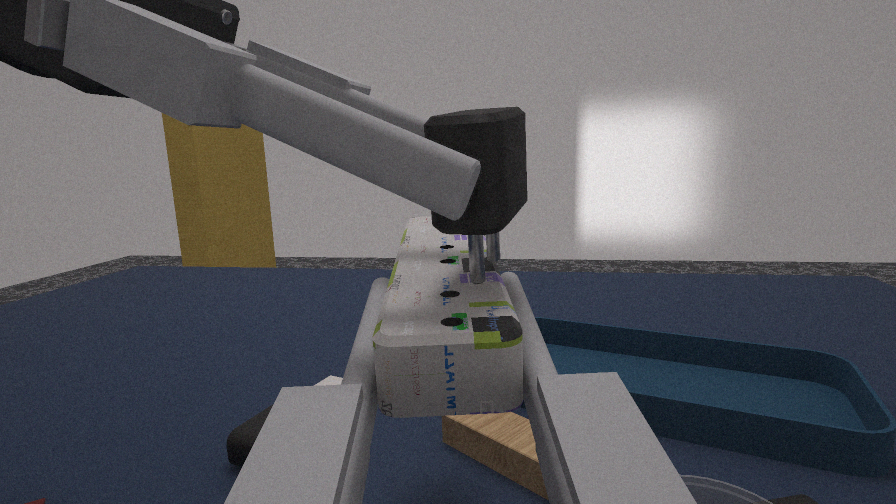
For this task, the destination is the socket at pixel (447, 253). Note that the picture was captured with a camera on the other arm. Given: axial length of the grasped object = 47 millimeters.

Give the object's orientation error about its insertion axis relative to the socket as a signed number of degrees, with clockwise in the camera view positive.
20°
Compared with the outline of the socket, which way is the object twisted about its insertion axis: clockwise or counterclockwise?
It's twisted clockwise.
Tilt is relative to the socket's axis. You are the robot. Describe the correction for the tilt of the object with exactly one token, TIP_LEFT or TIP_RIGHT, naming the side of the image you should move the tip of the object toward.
TIP_LEFT
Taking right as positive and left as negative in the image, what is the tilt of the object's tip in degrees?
2°
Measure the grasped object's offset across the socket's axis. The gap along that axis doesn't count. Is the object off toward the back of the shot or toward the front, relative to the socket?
Toward the front
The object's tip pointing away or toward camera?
away
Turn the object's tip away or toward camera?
toward
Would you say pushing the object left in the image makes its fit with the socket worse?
No
